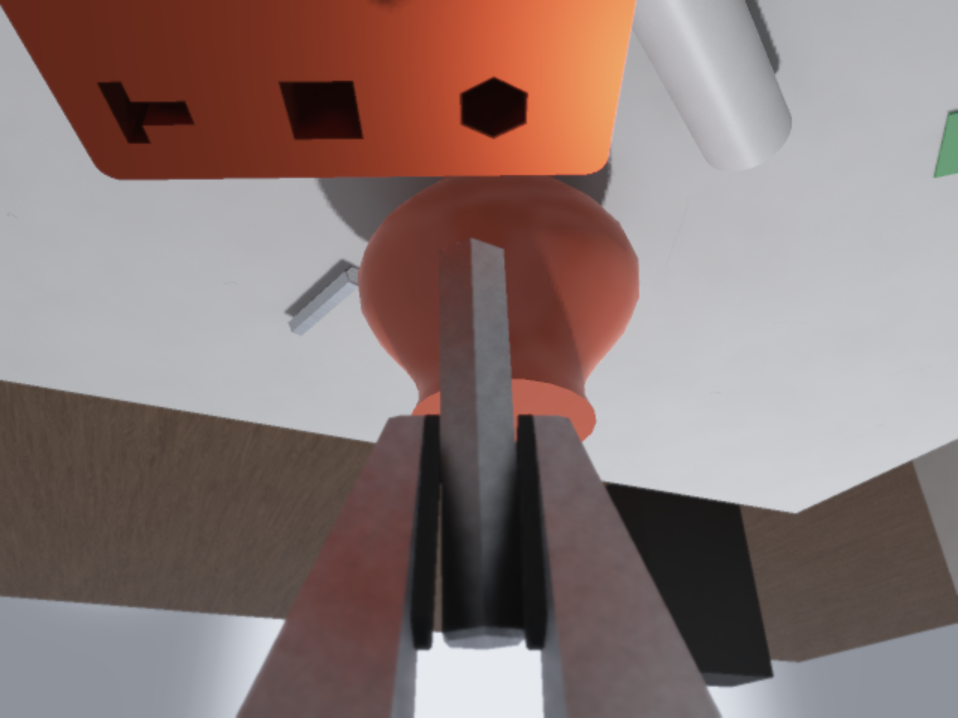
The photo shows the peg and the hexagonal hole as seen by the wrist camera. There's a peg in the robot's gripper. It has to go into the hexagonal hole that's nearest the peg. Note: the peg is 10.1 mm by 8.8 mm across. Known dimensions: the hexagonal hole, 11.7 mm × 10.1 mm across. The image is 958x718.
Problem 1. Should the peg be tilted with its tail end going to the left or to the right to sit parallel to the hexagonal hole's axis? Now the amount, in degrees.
1 degree left
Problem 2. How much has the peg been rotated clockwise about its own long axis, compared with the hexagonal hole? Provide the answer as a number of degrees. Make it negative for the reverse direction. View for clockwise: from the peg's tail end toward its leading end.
1
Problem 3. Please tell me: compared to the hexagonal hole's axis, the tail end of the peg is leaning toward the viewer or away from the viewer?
Away
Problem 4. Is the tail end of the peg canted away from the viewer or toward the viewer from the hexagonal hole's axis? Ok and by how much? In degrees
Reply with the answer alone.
2 degrees away
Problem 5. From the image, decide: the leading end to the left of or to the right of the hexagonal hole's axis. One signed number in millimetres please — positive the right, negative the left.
-3.7
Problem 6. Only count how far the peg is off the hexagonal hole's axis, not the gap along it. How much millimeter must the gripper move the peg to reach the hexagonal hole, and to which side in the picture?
3.7 mm to the right
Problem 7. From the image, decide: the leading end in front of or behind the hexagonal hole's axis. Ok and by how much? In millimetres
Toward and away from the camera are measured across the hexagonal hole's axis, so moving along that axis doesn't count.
0.9 mm behind
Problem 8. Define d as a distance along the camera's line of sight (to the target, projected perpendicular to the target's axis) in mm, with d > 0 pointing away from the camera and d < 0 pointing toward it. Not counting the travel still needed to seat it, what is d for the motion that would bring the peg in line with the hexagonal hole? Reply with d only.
-0.9
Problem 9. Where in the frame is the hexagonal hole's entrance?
(493, 109)
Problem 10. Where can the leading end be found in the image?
(471, 257)
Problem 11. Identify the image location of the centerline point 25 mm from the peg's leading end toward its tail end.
(476, 420)
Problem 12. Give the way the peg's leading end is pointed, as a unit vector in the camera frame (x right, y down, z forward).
[-0.03, -0.86, 0.50]
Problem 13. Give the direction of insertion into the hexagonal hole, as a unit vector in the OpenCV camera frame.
[-0.01, -0.85, 0.53]
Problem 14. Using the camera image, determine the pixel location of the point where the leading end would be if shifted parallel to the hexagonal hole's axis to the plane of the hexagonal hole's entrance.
(470, 114)
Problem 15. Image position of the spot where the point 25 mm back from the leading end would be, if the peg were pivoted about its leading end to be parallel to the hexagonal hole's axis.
(472, 417)
